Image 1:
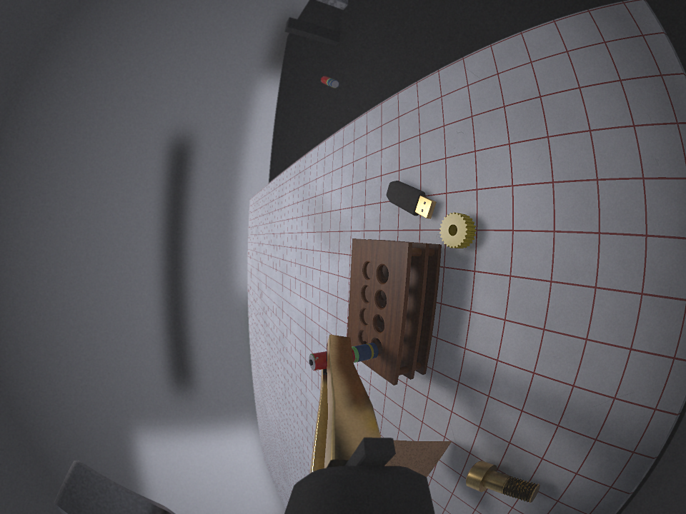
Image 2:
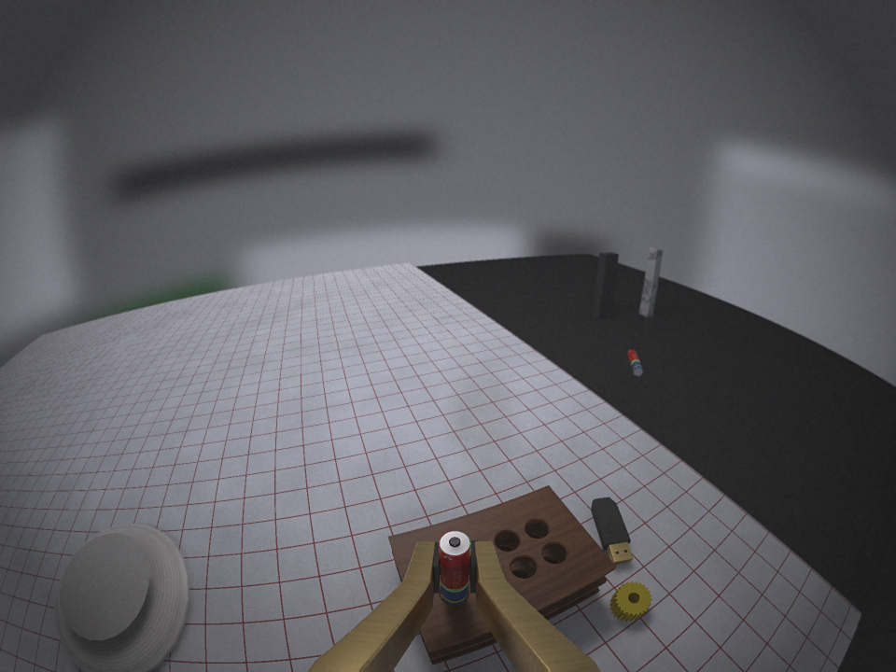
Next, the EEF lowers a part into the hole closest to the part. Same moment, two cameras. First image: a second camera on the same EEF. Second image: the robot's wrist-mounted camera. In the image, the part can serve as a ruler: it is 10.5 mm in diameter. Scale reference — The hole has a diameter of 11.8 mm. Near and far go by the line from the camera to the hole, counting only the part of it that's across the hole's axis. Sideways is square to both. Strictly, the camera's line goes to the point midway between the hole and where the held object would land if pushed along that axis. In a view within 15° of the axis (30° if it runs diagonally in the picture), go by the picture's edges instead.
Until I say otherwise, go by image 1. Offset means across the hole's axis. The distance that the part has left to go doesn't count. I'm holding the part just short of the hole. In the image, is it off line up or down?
down
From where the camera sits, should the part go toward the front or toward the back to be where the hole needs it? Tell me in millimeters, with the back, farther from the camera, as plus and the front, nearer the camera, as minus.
+1.7 mm
